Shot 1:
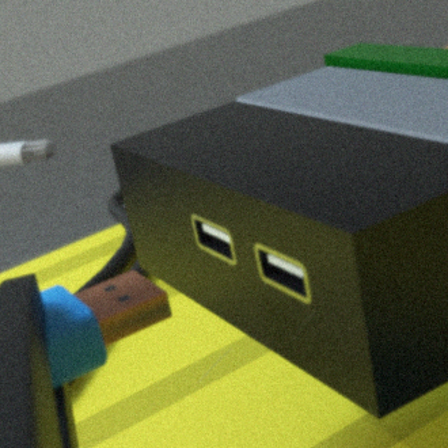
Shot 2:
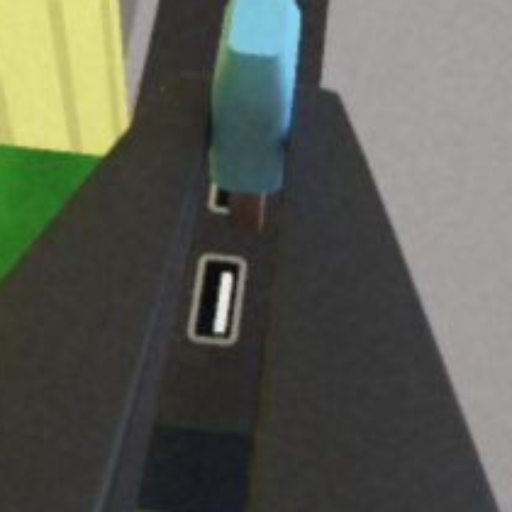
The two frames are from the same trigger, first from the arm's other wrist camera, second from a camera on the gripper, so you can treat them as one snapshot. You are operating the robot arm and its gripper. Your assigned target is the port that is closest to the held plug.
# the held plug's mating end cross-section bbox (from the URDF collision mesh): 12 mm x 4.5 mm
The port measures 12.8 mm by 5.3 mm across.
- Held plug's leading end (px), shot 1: (153, 292)
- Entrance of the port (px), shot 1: (281, 272)
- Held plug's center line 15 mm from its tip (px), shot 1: (65, 330)
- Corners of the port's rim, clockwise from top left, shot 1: (257, 247), (302, 268), (308, 299), (262, 276)
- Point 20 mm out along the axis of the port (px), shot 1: (174, 320)
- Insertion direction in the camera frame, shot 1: [0.87, -0.34, 0.36]
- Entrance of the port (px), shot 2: (217, 298)
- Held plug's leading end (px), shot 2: (248, 194)
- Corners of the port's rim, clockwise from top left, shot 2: (205, 258), (240, 262), (230, 340), (193, 335)
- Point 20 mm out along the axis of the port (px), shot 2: (220, 224)
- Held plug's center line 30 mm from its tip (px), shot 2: (257, 51)
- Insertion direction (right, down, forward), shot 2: [-0.08, 0.65, 0.75]
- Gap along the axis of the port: 20 mm
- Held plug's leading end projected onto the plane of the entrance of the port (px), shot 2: (243, 270)
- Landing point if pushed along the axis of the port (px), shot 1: (261, 246)
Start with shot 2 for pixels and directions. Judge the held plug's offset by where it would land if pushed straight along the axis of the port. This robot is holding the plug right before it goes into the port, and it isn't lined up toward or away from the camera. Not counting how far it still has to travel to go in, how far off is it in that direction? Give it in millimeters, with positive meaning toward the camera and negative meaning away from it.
-5 mm
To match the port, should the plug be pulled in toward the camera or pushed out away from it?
Pulled in
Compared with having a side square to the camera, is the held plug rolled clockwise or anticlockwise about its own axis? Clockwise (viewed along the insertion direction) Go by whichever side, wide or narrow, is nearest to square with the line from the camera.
Clockwise
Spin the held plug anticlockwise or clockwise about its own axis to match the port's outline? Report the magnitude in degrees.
0 degrees
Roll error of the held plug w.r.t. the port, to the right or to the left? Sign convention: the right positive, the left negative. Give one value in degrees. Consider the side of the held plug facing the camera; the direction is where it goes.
0
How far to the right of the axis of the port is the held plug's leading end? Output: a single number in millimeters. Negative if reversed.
4
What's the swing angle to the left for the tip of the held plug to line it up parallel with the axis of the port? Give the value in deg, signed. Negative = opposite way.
0
